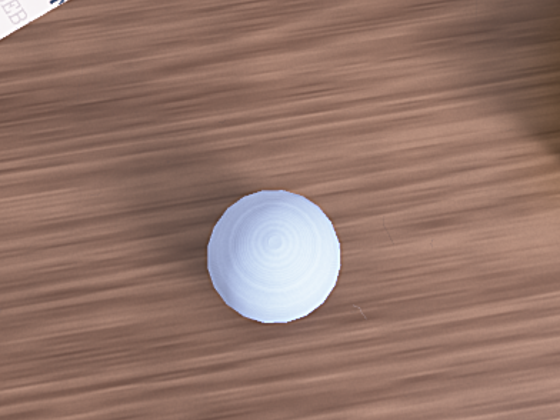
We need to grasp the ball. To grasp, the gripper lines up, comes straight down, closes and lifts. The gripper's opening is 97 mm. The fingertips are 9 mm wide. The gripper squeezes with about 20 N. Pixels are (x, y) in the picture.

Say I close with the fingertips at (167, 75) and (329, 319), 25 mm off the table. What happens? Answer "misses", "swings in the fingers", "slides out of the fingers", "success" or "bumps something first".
success
